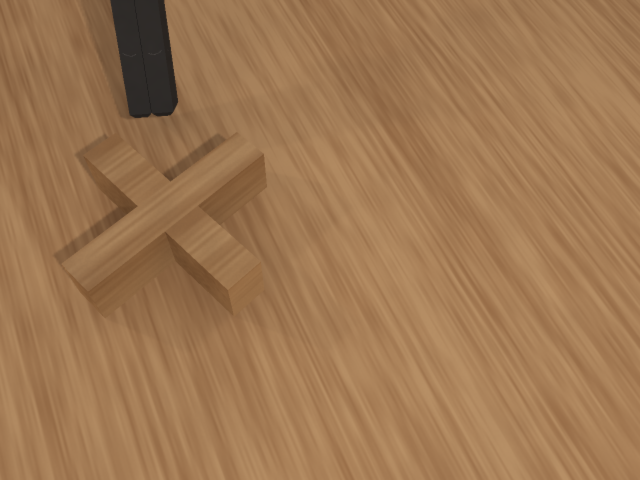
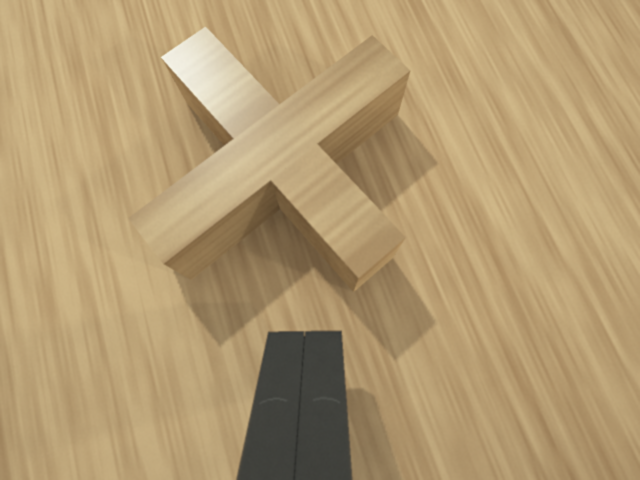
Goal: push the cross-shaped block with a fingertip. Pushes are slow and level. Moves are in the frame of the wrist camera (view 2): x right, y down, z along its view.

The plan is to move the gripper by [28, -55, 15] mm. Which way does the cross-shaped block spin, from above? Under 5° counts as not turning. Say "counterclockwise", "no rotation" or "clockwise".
counterclockwise

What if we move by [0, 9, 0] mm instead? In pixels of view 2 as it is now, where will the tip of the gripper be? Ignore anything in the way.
[306, 395]
